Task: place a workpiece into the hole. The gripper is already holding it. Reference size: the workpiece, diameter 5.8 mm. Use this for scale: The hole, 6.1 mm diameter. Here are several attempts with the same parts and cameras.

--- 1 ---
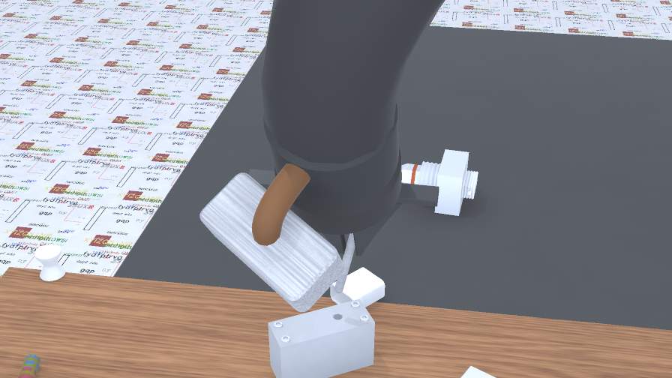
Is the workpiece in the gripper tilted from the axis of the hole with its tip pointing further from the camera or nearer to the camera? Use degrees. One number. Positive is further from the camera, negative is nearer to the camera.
1.6

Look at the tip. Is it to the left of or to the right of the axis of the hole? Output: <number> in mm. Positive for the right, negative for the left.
0

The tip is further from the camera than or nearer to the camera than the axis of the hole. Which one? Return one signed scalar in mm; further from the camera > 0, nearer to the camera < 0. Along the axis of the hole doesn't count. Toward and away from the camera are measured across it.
0

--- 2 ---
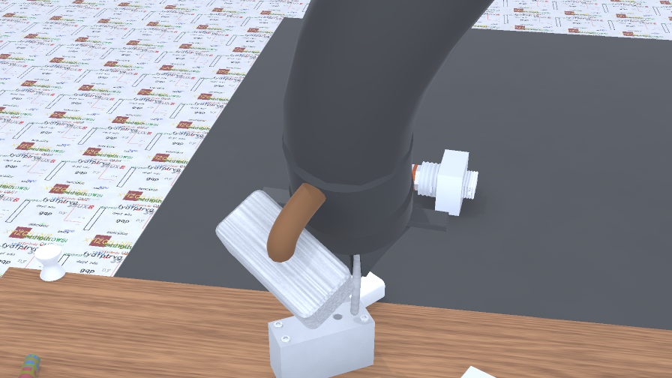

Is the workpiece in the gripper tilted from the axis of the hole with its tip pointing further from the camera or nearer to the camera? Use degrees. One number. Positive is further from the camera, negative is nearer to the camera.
-1.6

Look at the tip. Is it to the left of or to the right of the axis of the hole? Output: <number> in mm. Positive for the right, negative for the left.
11

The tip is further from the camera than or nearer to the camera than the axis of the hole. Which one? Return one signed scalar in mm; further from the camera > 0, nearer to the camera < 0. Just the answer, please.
-2

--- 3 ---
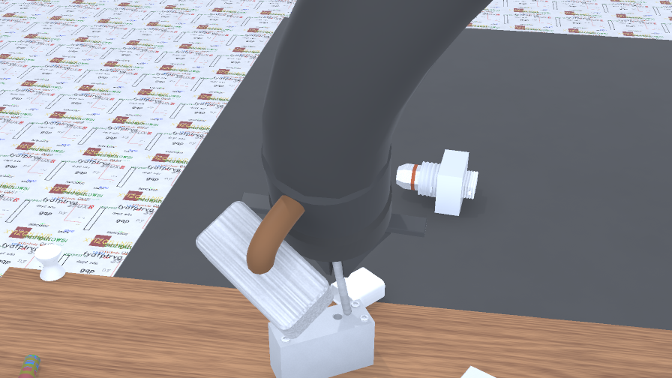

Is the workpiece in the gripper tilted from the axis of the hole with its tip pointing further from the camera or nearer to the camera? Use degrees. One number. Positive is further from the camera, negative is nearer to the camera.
-1.8

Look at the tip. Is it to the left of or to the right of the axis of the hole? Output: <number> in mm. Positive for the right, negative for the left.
7

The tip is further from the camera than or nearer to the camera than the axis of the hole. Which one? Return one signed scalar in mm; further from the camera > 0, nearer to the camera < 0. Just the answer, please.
2

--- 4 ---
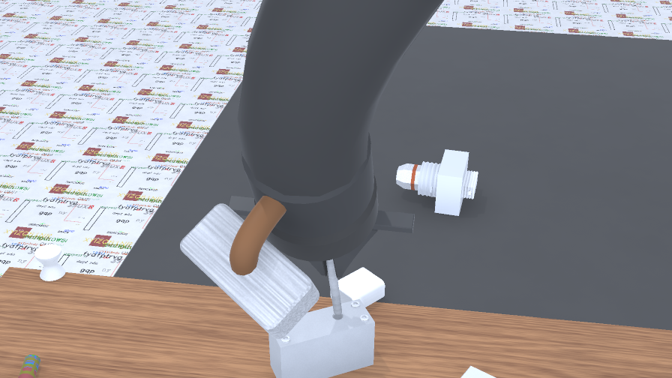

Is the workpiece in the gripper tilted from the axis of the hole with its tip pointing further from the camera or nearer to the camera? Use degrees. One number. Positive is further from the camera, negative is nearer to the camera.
-0.8

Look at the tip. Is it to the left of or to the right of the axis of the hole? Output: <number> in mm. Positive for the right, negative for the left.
0

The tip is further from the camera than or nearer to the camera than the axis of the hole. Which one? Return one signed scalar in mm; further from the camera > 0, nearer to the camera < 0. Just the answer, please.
2

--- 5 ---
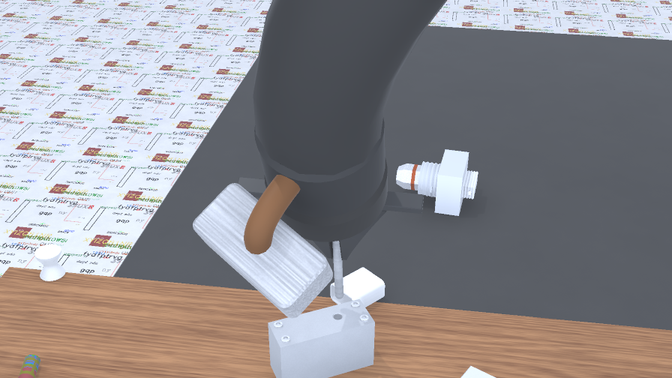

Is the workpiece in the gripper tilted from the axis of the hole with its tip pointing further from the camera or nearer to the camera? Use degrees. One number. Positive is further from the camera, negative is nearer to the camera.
-1.5

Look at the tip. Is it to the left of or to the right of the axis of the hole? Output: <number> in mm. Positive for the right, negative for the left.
1

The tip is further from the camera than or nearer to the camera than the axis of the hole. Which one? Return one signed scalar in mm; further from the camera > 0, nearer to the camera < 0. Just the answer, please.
8

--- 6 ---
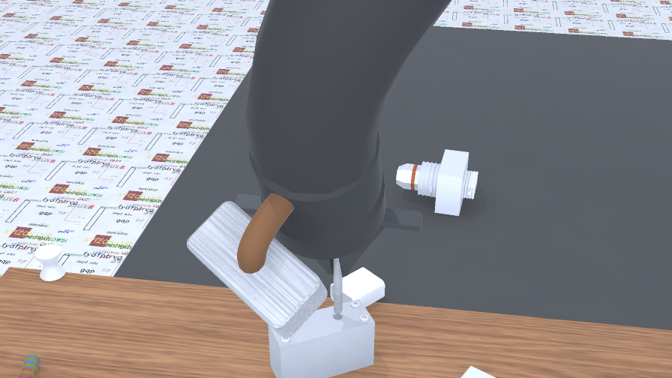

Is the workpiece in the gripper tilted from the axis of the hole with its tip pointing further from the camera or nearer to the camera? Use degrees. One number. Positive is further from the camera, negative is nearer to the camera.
0.0

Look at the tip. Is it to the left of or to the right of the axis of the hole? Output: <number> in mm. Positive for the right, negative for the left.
0

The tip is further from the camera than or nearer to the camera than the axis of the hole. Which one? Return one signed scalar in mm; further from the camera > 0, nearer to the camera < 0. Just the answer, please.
0
